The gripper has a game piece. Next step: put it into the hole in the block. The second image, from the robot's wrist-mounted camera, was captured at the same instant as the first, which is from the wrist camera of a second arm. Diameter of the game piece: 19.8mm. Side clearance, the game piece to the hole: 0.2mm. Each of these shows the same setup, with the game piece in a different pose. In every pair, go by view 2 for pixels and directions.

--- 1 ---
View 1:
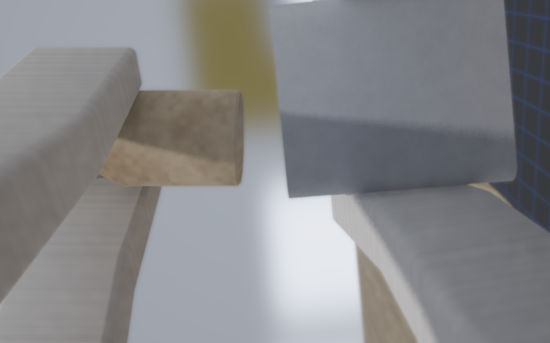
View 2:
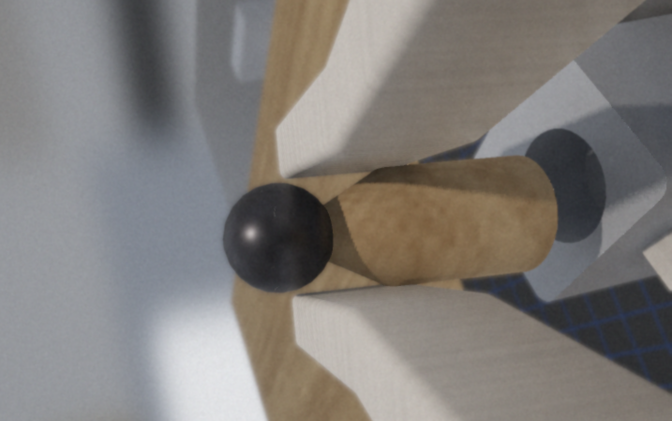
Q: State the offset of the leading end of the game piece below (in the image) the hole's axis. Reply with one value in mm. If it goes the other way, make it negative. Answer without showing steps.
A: 3
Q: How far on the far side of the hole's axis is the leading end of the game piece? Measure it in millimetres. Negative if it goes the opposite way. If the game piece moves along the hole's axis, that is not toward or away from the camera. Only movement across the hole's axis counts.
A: -1
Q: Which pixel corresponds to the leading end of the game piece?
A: [518, 214]

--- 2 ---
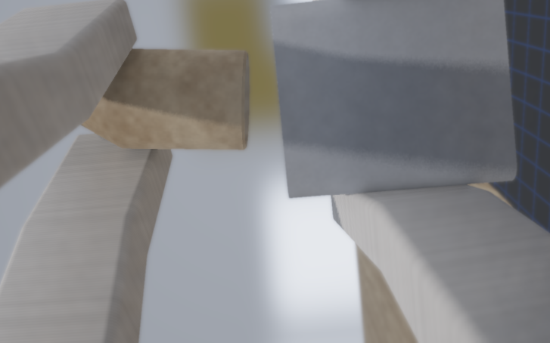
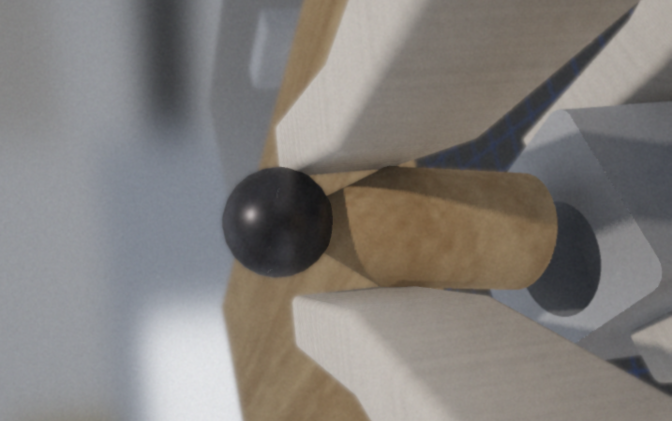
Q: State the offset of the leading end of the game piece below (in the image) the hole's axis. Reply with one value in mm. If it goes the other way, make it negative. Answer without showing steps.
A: -5
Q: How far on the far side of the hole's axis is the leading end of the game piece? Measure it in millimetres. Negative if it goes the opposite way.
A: -1
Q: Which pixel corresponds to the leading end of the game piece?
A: [518, 231]

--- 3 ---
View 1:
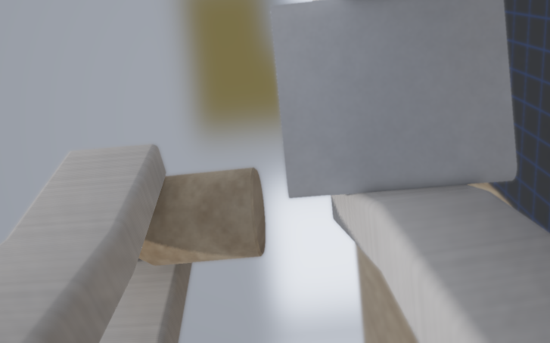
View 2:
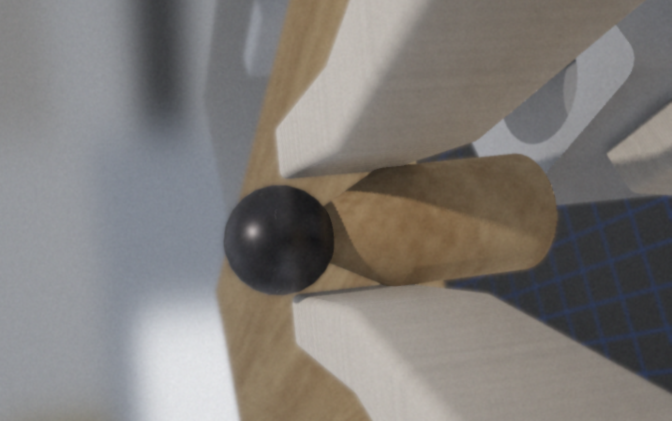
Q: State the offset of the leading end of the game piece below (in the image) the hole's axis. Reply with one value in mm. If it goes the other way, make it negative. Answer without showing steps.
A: 21
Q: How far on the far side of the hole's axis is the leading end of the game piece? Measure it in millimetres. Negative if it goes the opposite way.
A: -6
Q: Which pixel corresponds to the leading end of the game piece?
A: [517, 211]

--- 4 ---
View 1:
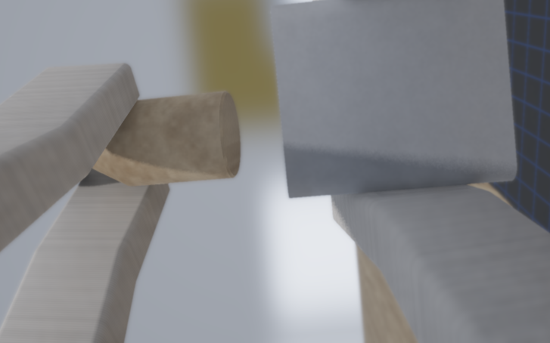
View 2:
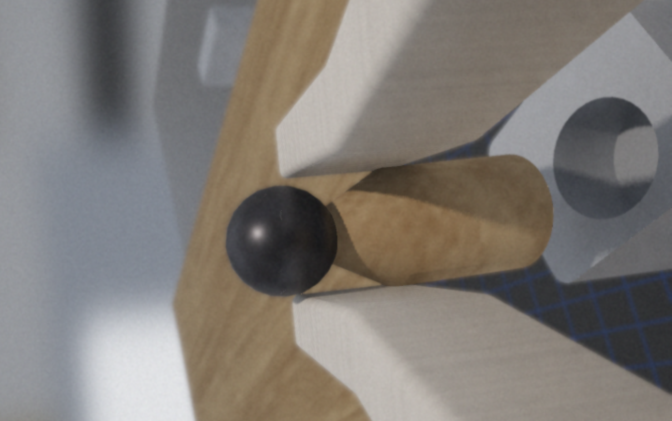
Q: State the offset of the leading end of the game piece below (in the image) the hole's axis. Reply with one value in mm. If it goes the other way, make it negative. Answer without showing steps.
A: 8
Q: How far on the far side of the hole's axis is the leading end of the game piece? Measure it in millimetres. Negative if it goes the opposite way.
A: 6
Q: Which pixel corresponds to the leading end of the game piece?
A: [512, 211]
